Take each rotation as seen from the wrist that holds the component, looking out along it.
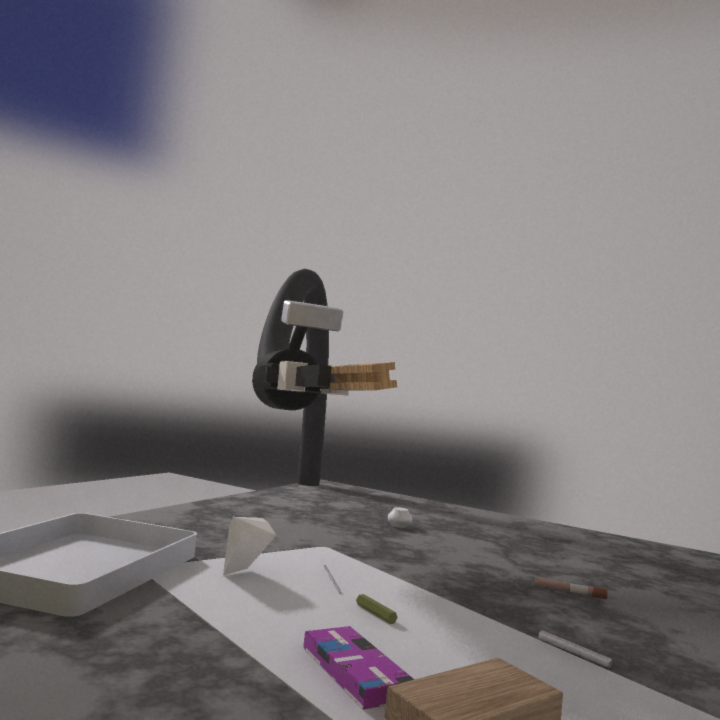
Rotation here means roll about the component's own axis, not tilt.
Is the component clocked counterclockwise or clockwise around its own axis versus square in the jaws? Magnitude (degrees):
Clockwise, 12°
